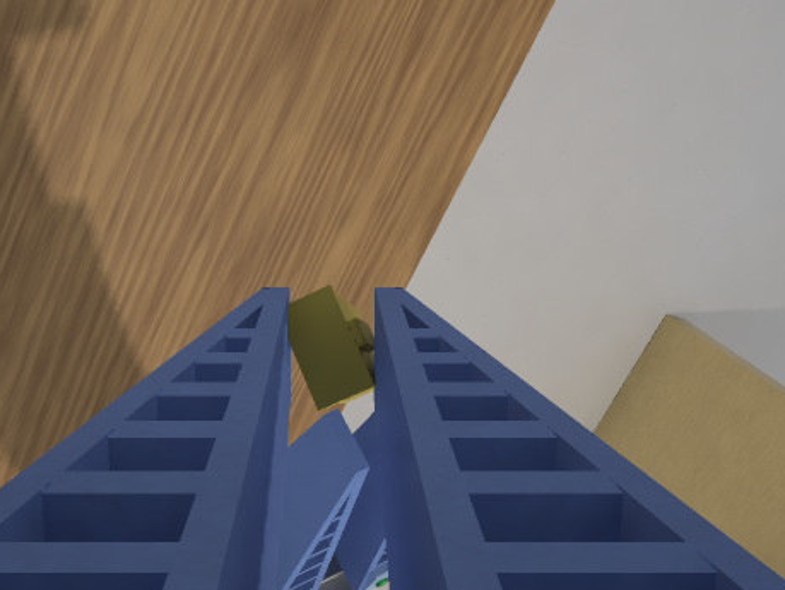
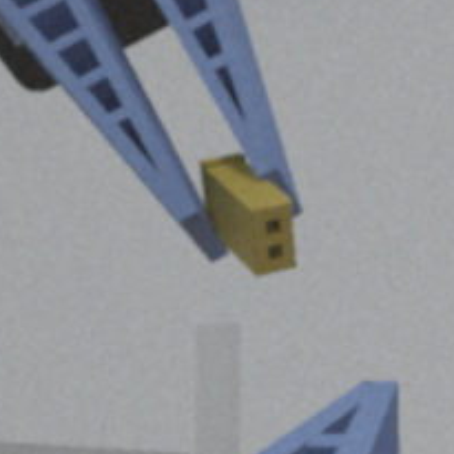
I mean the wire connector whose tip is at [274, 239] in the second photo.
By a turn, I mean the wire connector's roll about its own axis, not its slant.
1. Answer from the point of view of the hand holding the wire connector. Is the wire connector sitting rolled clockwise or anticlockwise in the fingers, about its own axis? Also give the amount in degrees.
anticlockwise, 24°
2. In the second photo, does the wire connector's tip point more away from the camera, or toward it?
toward
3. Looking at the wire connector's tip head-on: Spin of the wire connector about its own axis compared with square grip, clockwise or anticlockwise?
clockwise
